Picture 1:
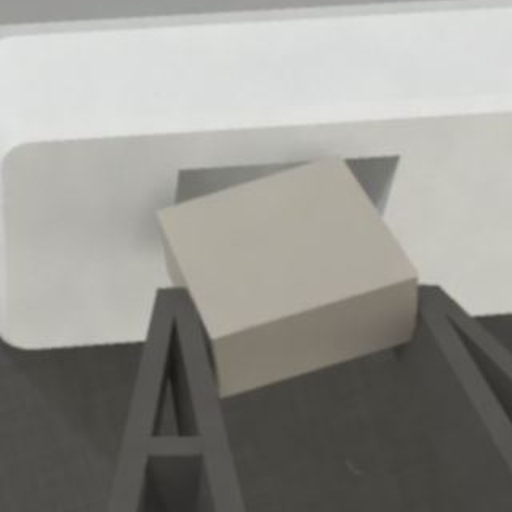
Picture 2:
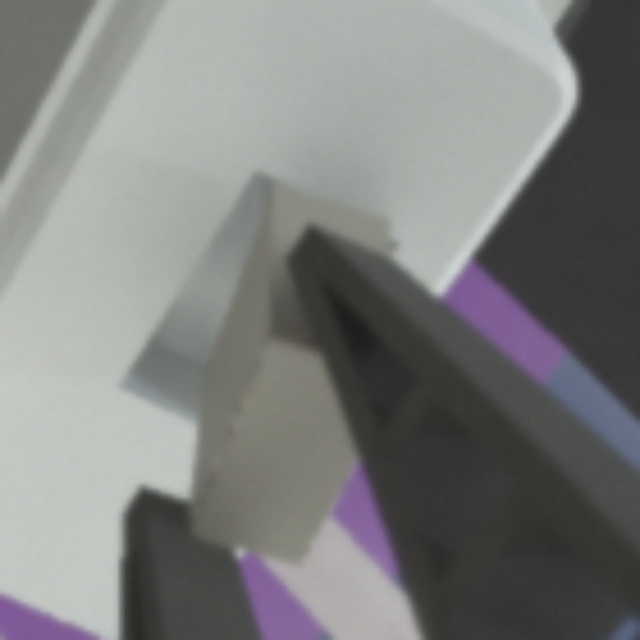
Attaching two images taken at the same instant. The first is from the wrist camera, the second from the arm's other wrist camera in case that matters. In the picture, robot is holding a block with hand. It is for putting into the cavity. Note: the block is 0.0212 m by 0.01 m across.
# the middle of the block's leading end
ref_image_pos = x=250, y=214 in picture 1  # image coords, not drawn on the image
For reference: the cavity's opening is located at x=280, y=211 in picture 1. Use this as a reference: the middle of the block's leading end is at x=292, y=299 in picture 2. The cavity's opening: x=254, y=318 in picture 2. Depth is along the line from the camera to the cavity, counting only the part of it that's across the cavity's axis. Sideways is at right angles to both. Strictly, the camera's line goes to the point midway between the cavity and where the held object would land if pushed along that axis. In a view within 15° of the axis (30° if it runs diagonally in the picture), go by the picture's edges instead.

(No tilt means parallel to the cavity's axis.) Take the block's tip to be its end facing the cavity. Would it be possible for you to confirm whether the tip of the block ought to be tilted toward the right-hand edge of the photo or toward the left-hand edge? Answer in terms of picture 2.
It ought to be tilted toward the left-hand edge.
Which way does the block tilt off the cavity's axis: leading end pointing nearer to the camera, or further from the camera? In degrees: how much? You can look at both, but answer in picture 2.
nearer, 5 degrees
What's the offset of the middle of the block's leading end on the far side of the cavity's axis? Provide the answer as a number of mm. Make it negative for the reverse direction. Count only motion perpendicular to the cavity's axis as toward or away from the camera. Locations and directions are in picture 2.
-3
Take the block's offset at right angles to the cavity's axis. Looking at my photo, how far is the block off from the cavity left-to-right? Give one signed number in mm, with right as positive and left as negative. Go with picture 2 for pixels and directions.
+3 mm
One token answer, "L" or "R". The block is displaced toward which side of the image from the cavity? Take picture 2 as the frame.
R
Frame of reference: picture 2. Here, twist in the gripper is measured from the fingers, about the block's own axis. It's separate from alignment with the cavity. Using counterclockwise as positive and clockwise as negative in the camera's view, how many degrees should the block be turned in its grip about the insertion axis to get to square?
-13°
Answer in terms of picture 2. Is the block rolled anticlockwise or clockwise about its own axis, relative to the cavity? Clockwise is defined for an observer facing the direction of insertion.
anticlockwise
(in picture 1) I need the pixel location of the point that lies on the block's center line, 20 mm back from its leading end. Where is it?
x=315, y=337
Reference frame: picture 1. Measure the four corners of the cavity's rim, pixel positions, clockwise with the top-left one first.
x=178, y=169, x=400, y=155, x=372, y=249, x=168, y=263
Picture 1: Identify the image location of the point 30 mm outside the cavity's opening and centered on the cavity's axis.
x=358, y=407
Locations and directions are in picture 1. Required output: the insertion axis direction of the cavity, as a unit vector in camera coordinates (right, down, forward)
[-0.09, -0.72, 0.69]
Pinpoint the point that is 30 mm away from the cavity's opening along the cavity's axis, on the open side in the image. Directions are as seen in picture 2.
x=255, y=544
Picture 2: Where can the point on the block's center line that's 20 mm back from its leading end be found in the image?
x=287, y=458
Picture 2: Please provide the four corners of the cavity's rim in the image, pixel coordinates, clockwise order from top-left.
x=256, y=168, x=400, y=243, x=251, y=450, x=117, y=387
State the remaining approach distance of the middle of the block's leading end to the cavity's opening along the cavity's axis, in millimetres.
2 mm
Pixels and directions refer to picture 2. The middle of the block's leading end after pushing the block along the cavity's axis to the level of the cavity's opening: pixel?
x=291, y=288
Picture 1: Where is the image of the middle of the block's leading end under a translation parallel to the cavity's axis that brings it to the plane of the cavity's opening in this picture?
x=246, y=205
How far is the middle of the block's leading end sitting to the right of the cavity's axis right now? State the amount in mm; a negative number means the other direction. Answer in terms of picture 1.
-3
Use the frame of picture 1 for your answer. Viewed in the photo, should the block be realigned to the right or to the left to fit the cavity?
Right
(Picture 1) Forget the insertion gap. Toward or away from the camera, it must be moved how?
Away from the camera
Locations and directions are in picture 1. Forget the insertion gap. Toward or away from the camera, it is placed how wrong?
Too much toward the camera
